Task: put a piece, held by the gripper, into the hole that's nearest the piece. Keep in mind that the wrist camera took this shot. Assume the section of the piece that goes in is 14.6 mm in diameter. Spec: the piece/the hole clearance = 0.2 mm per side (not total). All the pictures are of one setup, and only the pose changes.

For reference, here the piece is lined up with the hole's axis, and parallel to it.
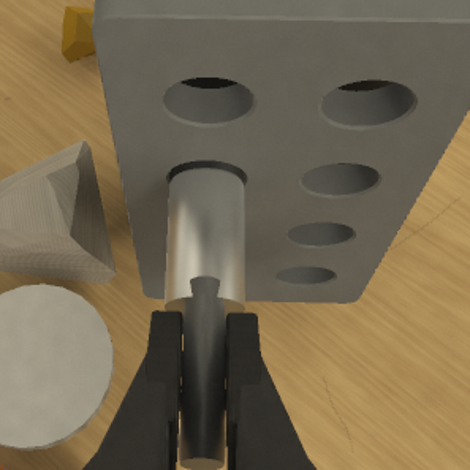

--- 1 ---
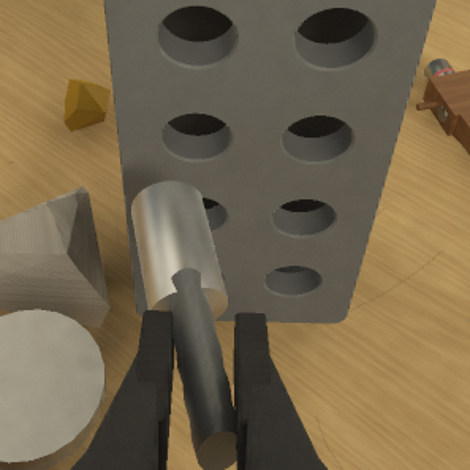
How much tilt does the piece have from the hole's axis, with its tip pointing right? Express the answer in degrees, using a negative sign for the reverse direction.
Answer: -12.4
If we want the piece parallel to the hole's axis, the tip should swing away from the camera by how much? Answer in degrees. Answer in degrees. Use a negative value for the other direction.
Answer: -0.7
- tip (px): x=166, y=202
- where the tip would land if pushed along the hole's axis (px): x=169, y=140
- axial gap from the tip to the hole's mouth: 17 mm

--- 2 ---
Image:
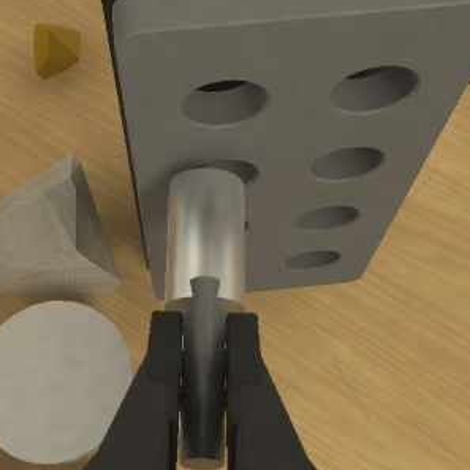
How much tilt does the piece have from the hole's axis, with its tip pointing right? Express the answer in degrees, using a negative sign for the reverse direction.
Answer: 7.4
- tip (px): x=206, y=183
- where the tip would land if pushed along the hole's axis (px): x=204, y=168
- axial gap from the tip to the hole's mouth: 3 mm

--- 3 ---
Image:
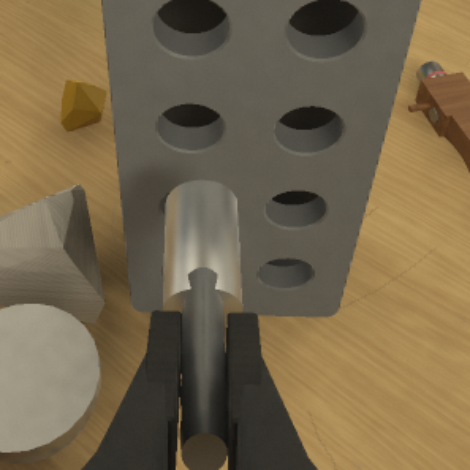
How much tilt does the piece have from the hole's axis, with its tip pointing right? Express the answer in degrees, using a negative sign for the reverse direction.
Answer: -1.5
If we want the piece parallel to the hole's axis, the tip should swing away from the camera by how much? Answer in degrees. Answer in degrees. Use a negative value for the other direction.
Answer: 0.0
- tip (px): x=201, y=201
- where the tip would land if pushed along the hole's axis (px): x=202, y=129
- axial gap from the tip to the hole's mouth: 20 mm

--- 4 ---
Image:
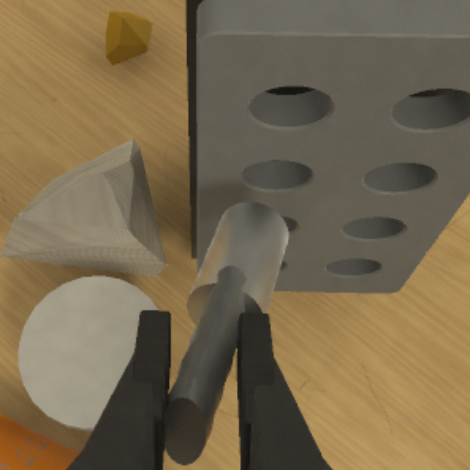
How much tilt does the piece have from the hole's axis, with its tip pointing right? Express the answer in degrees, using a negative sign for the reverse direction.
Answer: 12.8
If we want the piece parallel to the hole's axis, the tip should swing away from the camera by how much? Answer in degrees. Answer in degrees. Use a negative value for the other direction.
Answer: -28.7
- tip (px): x=254, y=228
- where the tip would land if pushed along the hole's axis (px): x=254, y=178
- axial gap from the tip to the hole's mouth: 12 mm

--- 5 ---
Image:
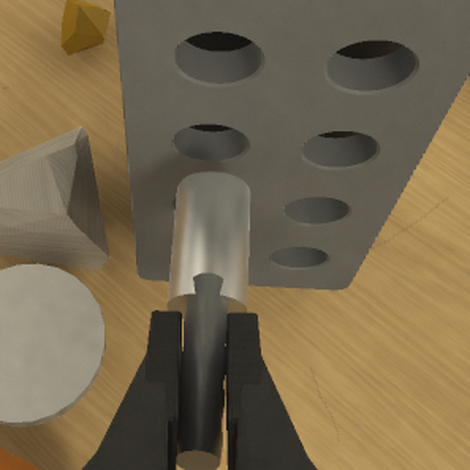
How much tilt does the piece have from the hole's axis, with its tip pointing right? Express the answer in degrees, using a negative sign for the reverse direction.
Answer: 1.4
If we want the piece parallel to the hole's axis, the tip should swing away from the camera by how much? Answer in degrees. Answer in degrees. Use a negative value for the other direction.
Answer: -2.6
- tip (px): x=213, y=189
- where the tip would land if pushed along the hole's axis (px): x=215, y=151
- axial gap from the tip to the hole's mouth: 9 mm
